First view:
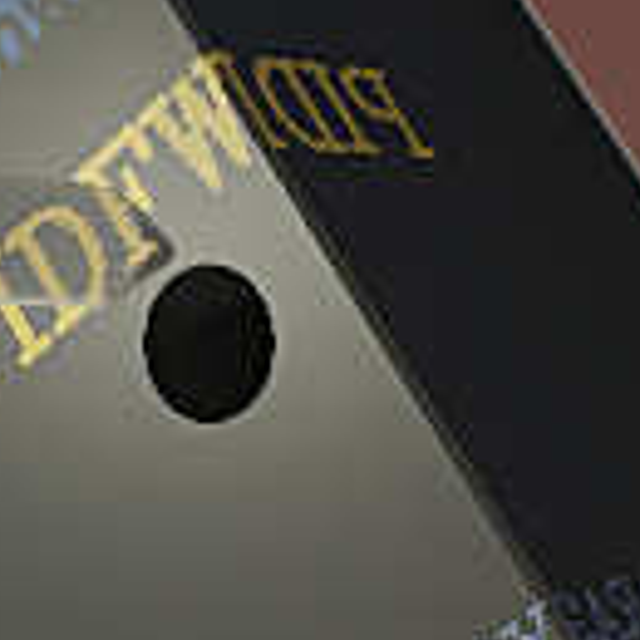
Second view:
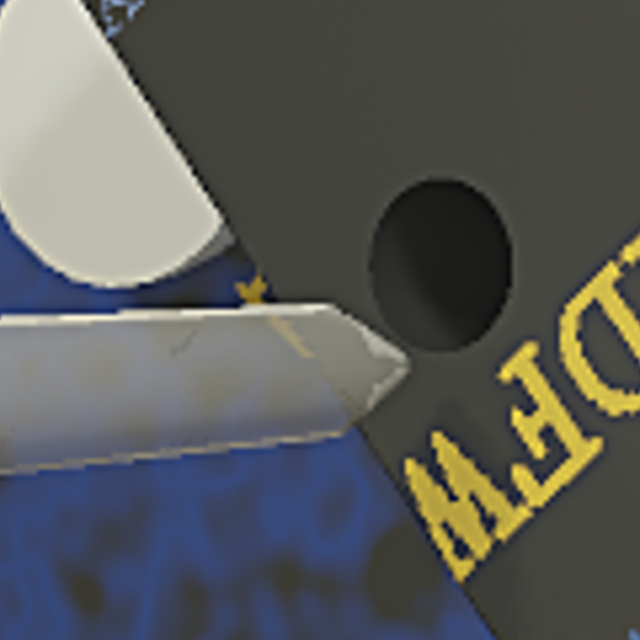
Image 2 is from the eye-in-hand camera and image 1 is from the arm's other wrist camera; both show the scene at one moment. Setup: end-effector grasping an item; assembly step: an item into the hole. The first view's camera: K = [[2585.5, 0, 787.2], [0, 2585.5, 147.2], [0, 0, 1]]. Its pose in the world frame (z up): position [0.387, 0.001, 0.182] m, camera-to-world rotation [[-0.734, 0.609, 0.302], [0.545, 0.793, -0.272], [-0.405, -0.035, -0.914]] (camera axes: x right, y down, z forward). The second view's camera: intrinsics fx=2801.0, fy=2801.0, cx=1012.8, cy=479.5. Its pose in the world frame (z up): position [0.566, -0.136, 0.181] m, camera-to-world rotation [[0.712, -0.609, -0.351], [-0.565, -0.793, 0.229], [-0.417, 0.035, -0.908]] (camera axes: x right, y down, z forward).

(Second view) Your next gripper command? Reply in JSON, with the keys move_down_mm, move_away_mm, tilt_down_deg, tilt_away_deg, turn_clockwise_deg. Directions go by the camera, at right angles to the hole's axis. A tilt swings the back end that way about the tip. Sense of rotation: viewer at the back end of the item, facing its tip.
{"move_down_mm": -6.6, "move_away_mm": 0.5, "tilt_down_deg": -3, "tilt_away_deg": 0, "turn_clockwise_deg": 0}
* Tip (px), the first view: (162, 251)
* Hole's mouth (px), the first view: (208, 343)
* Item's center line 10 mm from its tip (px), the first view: (70, 244)
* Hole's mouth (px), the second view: (440, 265)
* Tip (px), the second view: (395, 365)
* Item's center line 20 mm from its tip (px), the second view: (180, 382)
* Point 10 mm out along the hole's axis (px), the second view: (344, 260)
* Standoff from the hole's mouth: 5.3 mm
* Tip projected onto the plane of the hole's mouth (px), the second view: (444, 365)
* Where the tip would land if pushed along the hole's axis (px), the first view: (207, 251)
